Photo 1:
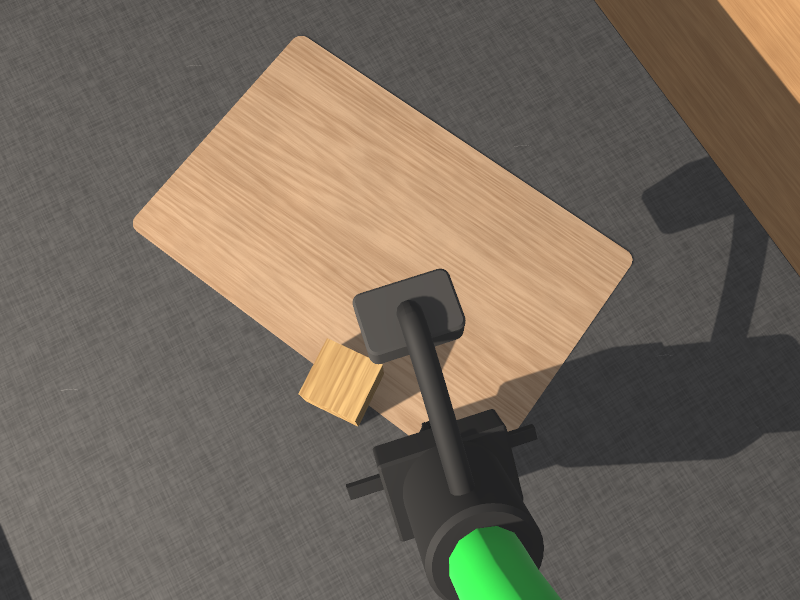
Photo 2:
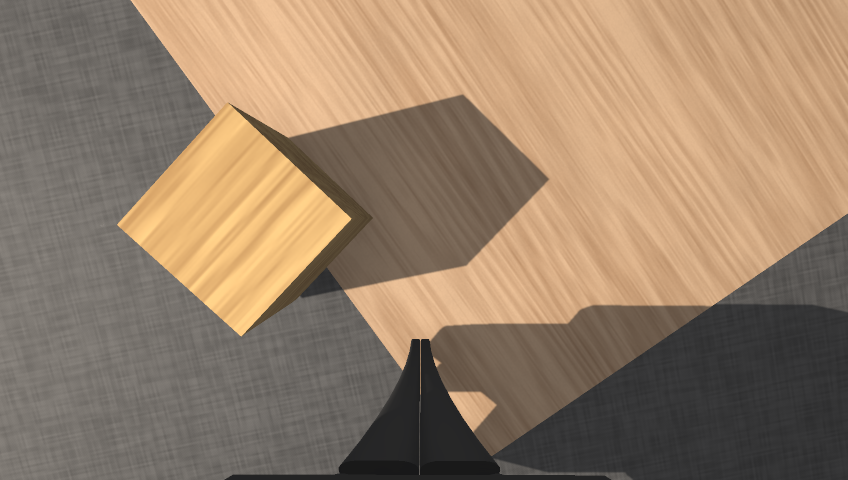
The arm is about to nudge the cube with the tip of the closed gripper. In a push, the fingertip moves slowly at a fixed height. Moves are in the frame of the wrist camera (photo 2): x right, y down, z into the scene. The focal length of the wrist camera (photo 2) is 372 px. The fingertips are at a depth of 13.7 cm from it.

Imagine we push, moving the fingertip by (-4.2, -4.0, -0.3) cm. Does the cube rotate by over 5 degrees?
No
